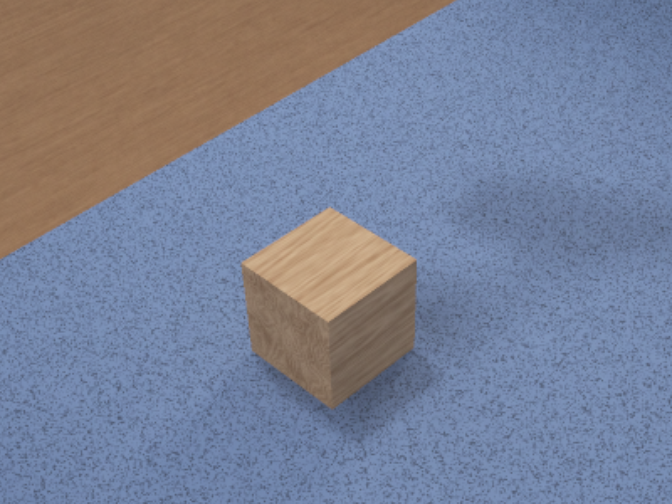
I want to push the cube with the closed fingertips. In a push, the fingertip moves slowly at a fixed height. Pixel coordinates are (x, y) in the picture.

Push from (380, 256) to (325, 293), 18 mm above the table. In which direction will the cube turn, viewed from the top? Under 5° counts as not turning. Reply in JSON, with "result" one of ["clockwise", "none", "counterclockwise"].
{"result": "counterclockwise"}
